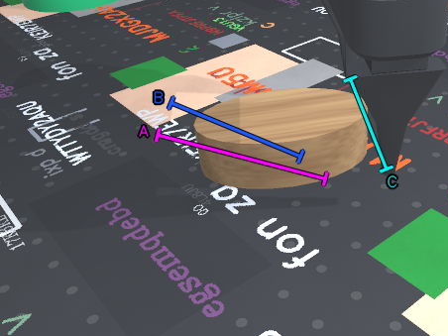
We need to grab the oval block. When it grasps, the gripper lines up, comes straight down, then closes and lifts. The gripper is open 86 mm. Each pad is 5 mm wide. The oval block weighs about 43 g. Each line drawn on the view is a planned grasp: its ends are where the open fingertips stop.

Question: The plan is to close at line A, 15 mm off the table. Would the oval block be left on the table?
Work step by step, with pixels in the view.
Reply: Open fingertips: (157, 134) and (325, 178)
Way in: clear.
The fingers overlap it by 9 mm from their tips.
They only catch its edge, so the first finger pushes it aside.
Answer: Yes
